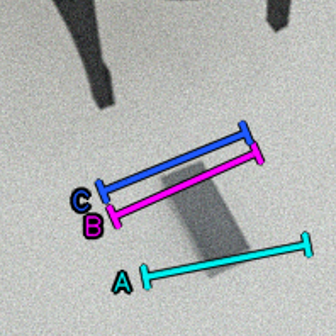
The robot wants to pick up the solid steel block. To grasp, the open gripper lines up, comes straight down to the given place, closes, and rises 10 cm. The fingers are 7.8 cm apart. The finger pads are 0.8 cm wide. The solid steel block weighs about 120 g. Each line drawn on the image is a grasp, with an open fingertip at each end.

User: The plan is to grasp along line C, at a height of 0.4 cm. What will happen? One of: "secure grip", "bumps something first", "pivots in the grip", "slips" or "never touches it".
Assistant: never touches it
